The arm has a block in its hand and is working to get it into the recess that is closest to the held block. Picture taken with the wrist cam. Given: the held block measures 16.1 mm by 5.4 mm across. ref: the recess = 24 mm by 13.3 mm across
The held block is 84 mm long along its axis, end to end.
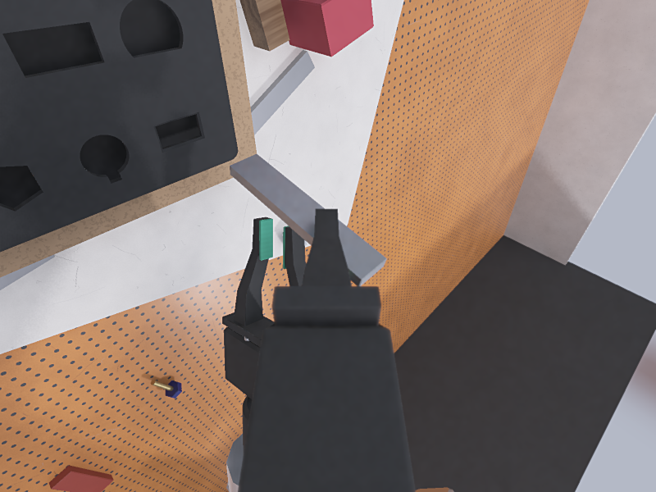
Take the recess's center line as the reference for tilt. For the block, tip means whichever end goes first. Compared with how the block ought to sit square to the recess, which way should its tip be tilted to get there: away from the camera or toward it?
Away from the camera

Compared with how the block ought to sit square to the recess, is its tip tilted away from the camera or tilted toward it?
Toward it

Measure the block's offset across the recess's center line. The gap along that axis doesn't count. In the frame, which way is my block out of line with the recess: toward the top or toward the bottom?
top

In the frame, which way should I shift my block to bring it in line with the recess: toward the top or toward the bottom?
bottom

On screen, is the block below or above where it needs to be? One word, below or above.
above

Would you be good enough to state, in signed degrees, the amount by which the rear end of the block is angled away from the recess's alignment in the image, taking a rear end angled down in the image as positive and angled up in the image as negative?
+5.9°

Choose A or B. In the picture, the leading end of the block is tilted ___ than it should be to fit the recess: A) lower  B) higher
B

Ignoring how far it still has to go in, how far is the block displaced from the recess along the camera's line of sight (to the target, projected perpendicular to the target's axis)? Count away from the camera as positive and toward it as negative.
+4.3 mm

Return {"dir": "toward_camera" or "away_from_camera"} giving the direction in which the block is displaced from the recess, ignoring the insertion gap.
{"dir": "away_from_camera"}

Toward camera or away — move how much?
4.3 mm toward the camera.
